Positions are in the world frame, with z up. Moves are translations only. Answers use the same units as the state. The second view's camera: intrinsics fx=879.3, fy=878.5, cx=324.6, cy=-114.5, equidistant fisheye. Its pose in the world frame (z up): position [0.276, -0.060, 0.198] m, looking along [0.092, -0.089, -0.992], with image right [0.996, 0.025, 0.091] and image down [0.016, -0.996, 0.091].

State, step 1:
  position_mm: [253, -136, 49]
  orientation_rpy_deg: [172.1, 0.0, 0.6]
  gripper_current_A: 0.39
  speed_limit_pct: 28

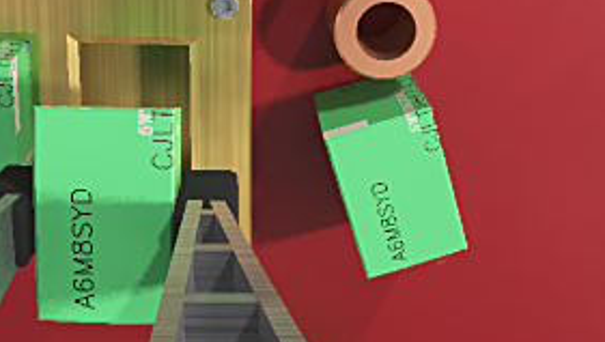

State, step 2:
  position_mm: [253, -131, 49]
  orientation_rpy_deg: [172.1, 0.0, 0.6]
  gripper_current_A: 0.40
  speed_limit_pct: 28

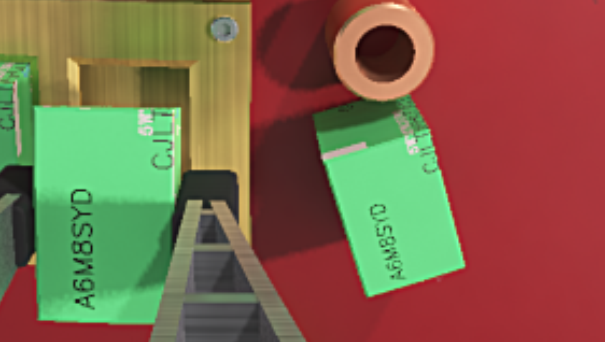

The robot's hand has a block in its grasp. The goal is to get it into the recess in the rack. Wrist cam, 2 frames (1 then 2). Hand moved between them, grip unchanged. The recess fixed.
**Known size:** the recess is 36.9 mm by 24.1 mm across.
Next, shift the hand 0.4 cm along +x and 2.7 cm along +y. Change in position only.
[4, 27, 0]
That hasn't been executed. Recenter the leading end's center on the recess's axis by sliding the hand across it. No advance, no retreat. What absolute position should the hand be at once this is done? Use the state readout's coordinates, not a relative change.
[253, -130, 49]
